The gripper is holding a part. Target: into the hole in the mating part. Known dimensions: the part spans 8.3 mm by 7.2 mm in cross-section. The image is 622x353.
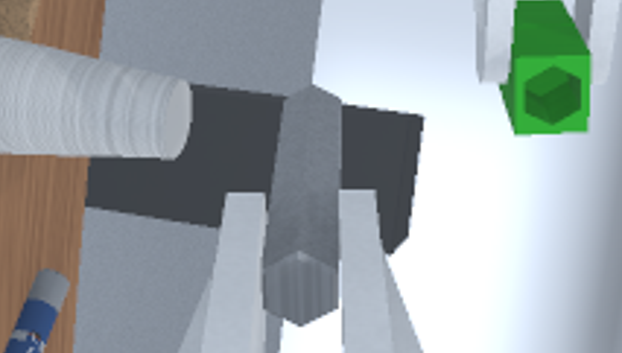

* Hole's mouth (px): (552, 95)
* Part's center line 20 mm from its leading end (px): (308, 178)
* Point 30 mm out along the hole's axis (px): (597, 203)
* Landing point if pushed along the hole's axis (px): (313, 86)
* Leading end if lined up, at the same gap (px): (563, 121)
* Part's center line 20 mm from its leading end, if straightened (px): (311, 187)
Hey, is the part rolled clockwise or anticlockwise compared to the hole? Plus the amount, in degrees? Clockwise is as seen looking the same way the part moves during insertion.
2° clockwise
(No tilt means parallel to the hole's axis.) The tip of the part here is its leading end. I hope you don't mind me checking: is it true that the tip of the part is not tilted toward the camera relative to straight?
Yes
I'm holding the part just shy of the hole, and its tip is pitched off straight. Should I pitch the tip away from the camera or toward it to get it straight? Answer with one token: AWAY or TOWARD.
TOWARD
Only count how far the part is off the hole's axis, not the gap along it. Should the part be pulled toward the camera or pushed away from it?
pushed
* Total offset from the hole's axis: 32.5 mm
